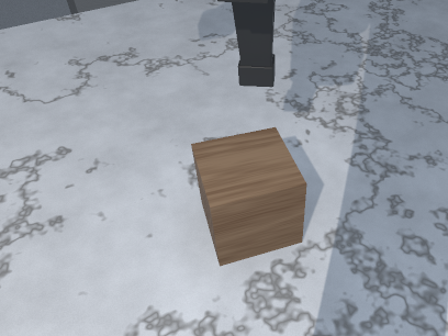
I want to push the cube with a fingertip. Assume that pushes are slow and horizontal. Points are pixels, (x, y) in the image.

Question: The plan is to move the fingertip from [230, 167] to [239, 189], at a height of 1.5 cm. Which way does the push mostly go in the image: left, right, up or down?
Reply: down

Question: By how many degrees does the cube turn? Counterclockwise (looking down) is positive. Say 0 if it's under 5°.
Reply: 0
